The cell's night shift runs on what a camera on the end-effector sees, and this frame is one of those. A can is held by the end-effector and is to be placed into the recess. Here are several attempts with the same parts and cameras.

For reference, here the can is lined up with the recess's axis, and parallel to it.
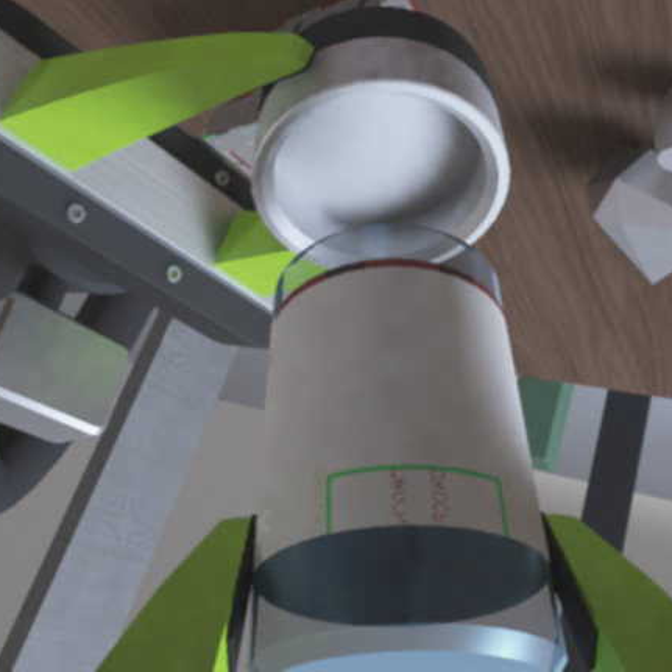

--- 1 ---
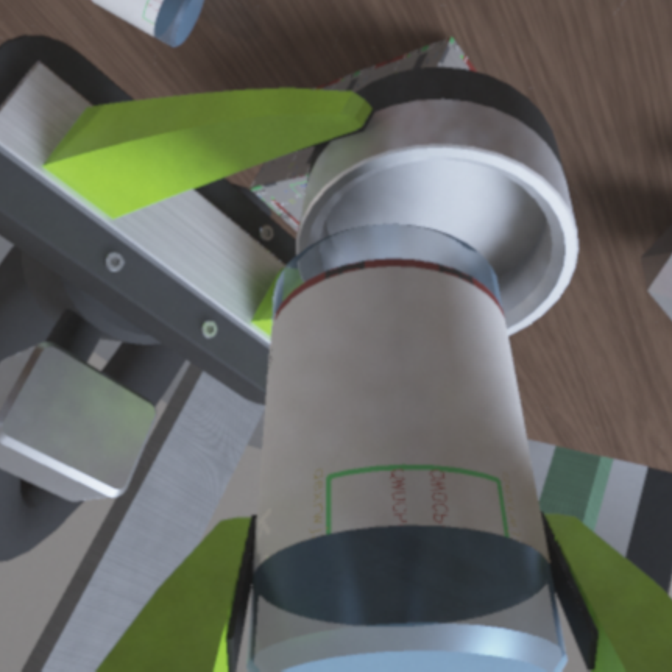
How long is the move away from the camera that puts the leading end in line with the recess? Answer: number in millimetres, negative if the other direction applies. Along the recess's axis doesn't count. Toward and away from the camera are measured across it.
0.5
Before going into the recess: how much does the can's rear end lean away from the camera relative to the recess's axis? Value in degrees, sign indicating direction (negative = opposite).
4.3
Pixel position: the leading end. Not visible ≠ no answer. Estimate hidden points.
(385, 294)
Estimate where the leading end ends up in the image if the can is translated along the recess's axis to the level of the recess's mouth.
(387, 260)
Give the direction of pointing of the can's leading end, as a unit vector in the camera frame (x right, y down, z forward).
[-0.01, -0.77, 0.64]

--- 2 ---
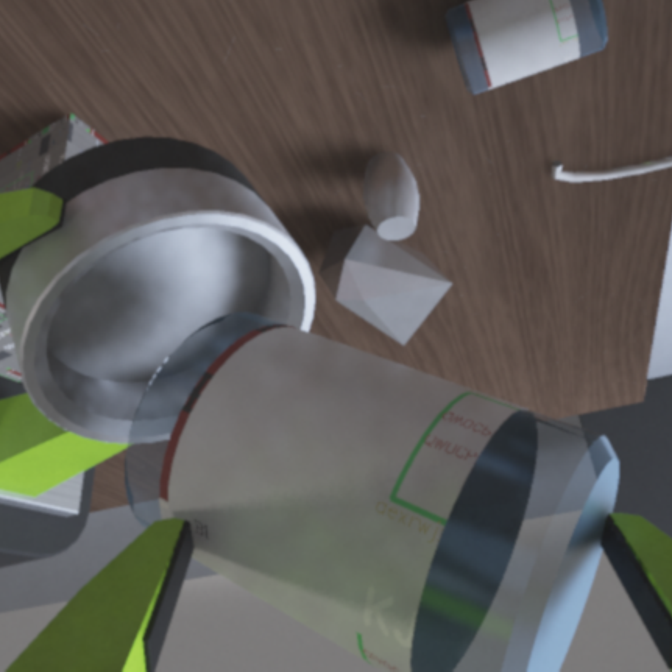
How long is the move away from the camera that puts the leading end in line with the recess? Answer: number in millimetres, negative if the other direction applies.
-7.1
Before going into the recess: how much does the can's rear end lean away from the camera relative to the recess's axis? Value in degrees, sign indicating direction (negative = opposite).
-4.7
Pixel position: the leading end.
(208, 420)
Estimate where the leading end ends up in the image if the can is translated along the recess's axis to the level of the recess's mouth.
(185, 370)
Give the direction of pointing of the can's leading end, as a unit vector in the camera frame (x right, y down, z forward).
[-0.83, -0.26, 0.49]

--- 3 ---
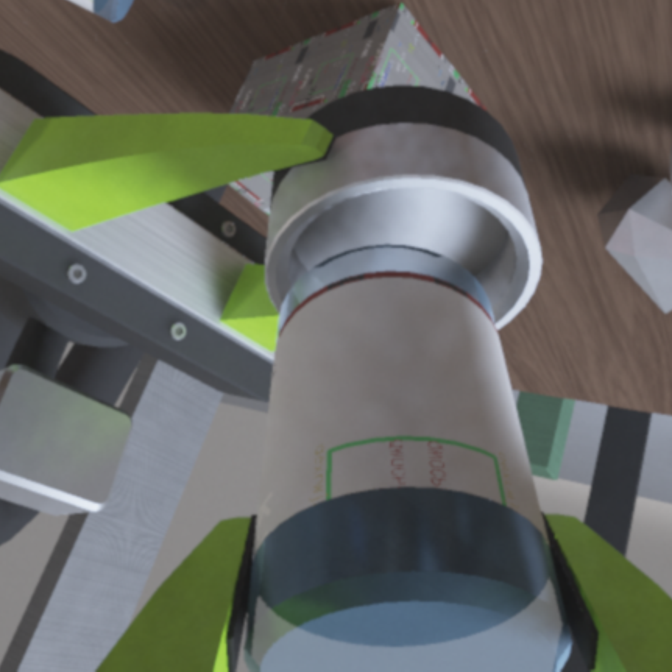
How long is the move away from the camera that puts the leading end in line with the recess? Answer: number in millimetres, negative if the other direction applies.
-3.0
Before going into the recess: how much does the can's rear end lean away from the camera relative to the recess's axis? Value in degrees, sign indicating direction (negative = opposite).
-10.8
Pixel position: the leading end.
(384, 324)
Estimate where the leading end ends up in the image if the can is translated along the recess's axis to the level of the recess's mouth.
(383, 294)
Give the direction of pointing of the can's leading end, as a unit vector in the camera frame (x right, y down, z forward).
[-0.01, -0.63, 0.77]
